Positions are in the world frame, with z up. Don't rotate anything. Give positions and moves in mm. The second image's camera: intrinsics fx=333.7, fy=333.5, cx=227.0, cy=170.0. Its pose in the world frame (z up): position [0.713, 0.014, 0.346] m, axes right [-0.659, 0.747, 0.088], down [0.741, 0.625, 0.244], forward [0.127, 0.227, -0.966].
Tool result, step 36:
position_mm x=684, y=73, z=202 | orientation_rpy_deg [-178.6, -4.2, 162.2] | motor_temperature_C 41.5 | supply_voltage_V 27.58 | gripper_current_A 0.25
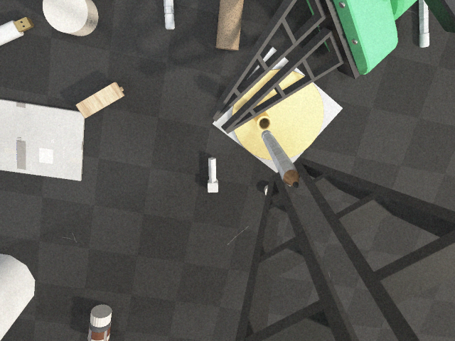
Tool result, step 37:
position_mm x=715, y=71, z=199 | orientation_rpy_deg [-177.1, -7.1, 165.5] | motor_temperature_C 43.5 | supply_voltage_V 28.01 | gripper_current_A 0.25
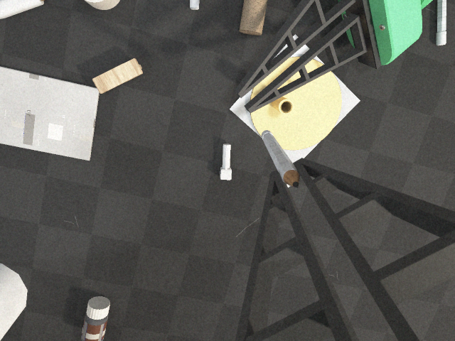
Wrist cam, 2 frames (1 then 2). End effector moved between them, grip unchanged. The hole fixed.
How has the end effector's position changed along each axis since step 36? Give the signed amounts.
x=31, y=-2, z=-3
